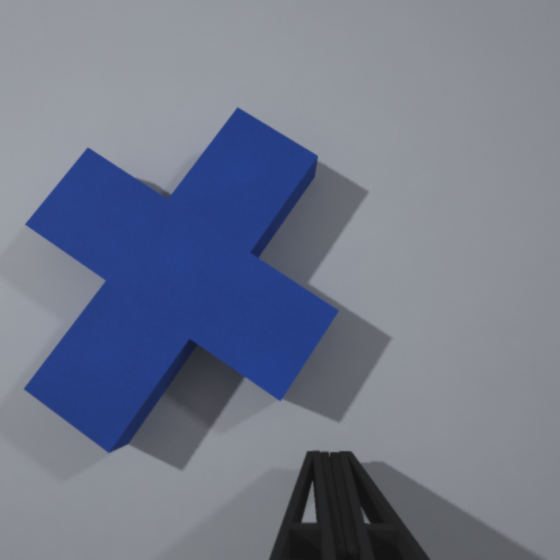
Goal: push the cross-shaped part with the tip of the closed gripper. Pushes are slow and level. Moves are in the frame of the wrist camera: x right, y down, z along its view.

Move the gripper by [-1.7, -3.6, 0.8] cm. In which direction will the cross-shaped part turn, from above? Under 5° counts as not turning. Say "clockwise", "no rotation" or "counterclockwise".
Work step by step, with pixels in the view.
The push goes from [329, 463] to [264, 319].
In the view, it goes mostly up.
The center of mass is at [183, 272].
The push's line passes right of the center of mass.
Pushing up, right of the center of mass, turns it counterclockwise.
Answer: counterclockwise
